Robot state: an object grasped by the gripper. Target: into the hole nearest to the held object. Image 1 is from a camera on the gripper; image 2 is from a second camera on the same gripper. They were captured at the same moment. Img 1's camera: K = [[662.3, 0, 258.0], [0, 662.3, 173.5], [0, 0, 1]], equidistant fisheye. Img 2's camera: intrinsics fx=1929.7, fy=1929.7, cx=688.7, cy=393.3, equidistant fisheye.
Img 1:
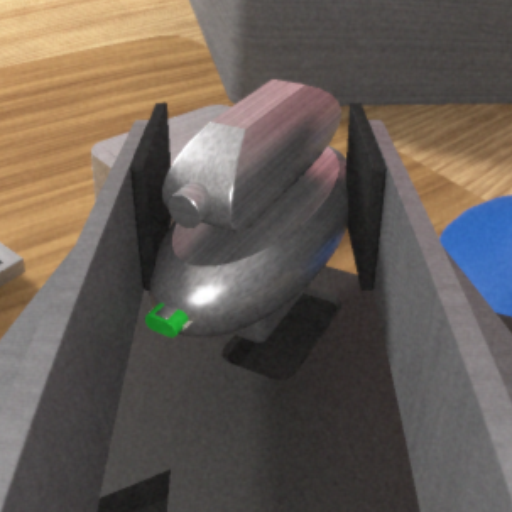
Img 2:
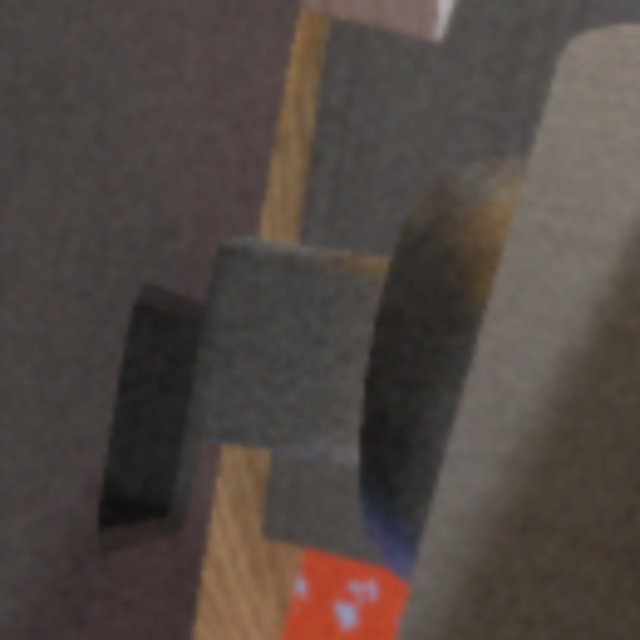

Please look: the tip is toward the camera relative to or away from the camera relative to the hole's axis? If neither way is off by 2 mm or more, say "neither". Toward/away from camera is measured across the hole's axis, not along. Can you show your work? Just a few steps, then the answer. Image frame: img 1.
Img 1: tip at (265, 301), hole at (284, 327)
Img 2: tip at (238, 346), hole at (163, 420)
Let g be the gap along the axis, d the offset away from img 1's camera, and s the offset to the right in img 1
s ≈ -3.7 mm
In img 1 it looks 5.0 mm out along the axis: 0.75 g + 0.66 d + 0.01 s = 5.0
In img 2 it looks 3.7 mm out along the axis: 0.98 g + 0.17 d + 0.09 s = 3.7
Solving: g = 3.5 mm, d = 3.7 mm
=> away
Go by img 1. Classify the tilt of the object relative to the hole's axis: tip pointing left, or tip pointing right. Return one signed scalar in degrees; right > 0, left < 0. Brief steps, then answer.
Tip at (265, 301)
30 mm back along its center line: (262, 163)
If it were straight, that would be at (264, 162)
The difference has a component of 2.4 px left
At about 5.91 px/mm, that's 2.4 / 5.91 = 0.4 mm
Its back end leans asin(0.4 / 30) = 1° that way, so its tip points right
=> 1
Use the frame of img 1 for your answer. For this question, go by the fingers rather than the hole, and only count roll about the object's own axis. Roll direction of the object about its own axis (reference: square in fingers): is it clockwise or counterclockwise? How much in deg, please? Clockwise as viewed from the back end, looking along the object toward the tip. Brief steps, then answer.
Across its tip, its midline runs from (241, 293) to (290, 309)
Square in the fingers, that would run from (237, 301) to (293, 300)
So it's rolled about 29° clockwise
=> clockwise, 29°
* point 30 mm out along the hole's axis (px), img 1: (286, 190)
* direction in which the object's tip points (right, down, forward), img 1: [0.03, 0.88, 0.48]
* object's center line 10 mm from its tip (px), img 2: (402, 372)
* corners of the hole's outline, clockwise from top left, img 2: (137, 297), (217, 325), (186, 519), (98, 538)
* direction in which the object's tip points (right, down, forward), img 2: [-0.99, -0.16, -0.05]
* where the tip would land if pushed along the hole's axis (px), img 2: (183, 337)
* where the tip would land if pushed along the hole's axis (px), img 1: (265, 314)
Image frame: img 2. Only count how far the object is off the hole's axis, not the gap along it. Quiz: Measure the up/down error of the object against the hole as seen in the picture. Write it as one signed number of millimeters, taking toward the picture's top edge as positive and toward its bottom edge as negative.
+5.0 mm
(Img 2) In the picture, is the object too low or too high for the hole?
It's too high in the picture.
